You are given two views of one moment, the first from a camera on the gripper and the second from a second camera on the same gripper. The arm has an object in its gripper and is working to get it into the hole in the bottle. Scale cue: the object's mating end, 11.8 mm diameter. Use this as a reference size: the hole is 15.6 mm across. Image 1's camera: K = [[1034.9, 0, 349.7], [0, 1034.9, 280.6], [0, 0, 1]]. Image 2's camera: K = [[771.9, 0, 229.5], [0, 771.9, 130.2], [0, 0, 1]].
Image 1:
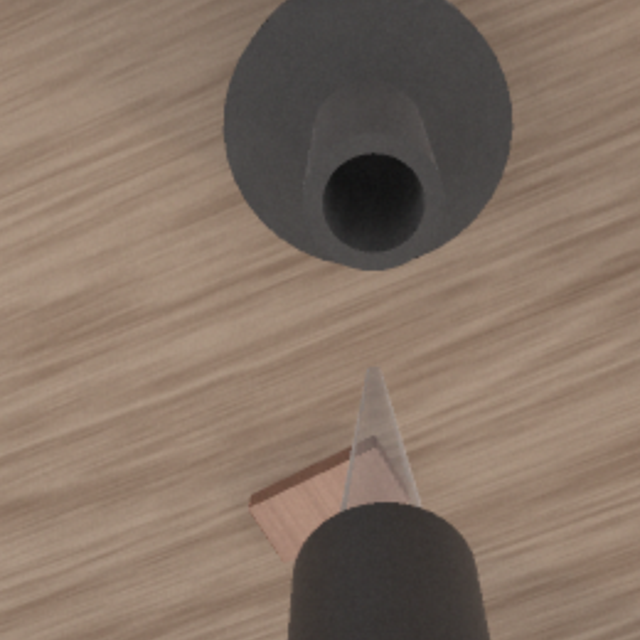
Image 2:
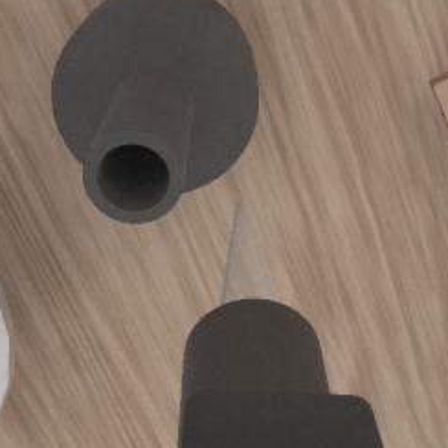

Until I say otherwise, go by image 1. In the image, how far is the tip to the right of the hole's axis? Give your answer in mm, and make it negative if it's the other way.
-1.5
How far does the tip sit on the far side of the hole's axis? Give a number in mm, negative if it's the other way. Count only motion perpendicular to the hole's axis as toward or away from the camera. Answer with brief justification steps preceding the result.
Image 1: tip at (374, 373), hole at (373, 203)
Image 2: tip at (242, 205), hole at (133, 178)
Let g be the gap along the axis, d the offset away from image 1's camera, and s the offset to the right in image 1
s ≈ -1.5 mm
In image 1 it looks 25.1 mm out along the axis: 0.27 g + 0.96 d + 0.02 s = 25.1
In image 2 it looks -0.6 mm out along the axis: 0.41 g - 0.28 d - 0.87 s = -0.6
Solving: g = 11.1 mm, d = 23.1 mm
Answer: 23.1
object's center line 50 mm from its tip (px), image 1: (385, 584)
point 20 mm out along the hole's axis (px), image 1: (376, 244)
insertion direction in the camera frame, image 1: [0.00, -0.34, 0.94]
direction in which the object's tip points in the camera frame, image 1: [0.00, -0.35, 0.94]
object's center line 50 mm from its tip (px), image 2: (252, 359)
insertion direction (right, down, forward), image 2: [0.00, -0.34, 0.94]
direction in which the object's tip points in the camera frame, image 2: [-0.01, -0.34, 0.94]
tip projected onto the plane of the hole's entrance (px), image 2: (241, 182)
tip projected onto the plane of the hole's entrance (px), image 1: (372, 343)
